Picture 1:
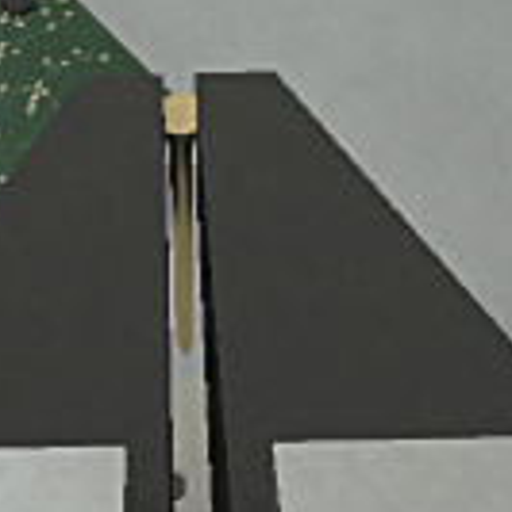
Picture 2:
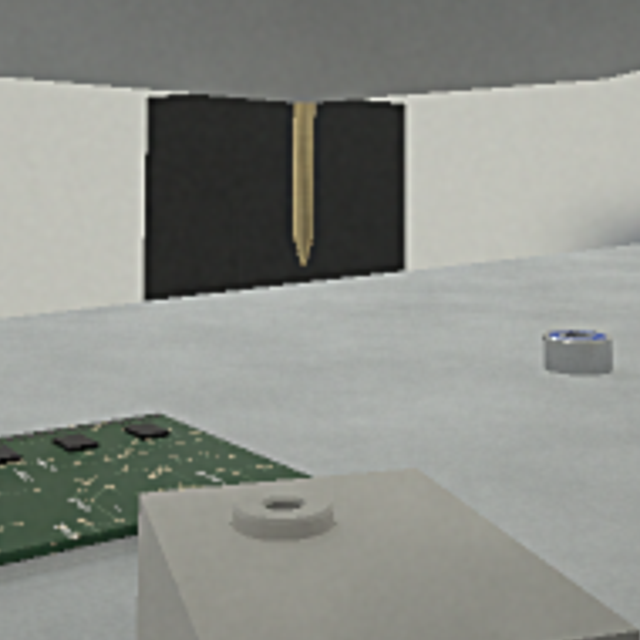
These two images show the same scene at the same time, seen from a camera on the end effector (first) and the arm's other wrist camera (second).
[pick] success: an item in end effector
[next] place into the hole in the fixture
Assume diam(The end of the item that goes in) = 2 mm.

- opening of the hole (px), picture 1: [172, 484]
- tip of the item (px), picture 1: [185, 355]
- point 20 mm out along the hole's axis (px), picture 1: [168, 384]
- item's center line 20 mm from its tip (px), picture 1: [182, 228]
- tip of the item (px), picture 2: [303, 265]
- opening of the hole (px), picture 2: [283, 503]
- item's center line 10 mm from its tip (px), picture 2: [303, 161]
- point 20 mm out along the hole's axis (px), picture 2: [284, 281]
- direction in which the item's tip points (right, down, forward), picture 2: [0.00, 0.99, -0.10]
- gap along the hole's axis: 21.3 mm
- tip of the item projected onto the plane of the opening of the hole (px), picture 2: [302, 494]
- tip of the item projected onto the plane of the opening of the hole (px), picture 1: [187, 463]

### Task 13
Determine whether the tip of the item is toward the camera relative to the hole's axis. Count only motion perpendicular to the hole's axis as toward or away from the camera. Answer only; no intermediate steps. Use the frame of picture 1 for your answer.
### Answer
no
